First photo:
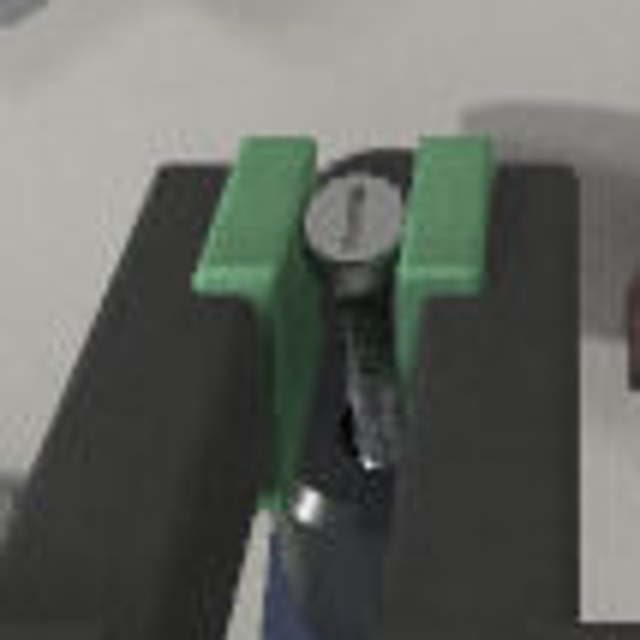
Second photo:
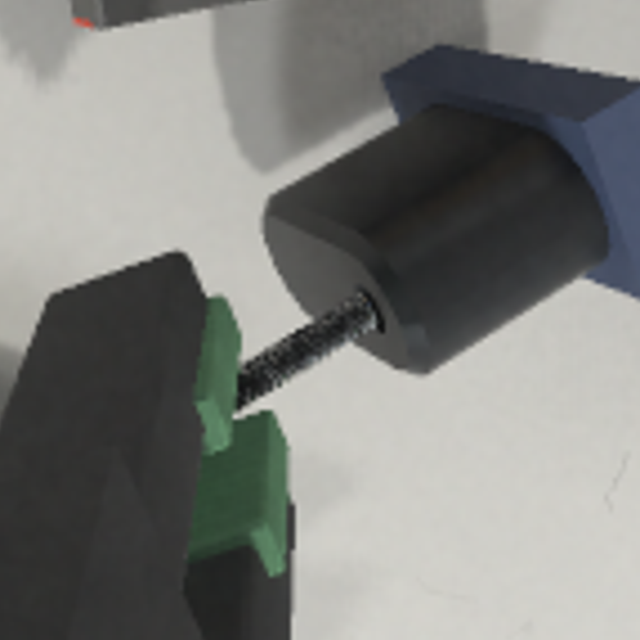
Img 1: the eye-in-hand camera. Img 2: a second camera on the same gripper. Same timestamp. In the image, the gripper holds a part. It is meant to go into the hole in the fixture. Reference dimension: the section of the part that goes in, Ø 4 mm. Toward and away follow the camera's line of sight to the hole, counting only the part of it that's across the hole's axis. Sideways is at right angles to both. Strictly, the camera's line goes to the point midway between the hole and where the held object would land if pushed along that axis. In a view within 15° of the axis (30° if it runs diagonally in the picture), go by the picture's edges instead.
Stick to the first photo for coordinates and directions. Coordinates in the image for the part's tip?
[384, 447]

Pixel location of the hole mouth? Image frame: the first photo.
[372, 428]

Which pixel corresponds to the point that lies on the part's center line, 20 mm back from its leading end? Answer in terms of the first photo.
[366, 307]

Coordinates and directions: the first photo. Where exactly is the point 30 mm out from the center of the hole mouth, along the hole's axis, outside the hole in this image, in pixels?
[345, 208]

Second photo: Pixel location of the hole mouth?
[370, 308]

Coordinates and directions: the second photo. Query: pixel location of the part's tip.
[367, 309]

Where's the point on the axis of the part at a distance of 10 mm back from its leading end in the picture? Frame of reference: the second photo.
[283, 361]

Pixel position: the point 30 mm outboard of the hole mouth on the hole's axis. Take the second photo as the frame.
[109, 467]

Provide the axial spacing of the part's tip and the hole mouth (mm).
1

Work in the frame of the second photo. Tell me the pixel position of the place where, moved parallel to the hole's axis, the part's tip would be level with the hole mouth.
[376, 304]

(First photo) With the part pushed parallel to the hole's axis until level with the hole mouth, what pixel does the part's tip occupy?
[384, 454]

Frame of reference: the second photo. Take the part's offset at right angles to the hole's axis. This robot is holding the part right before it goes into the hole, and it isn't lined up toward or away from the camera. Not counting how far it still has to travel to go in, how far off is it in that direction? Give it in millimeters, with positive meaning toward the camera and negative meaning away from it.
+2 mm

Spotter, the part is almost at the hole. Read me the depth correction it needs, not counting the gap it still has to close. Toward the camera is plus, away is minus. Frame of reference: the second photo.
-2 mm

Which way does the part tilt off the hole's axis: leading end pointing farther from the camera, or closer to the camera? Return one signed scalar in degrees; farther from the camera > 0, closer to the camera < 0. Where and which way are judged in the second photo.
0

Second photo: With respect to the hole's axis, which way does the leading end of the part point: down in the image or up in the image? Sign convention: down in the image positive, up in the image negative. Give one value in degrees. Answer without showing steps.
0

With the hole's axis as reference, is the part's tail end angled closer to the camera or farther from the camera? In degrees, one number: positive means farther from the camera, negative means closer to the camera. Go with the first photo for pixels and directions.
0
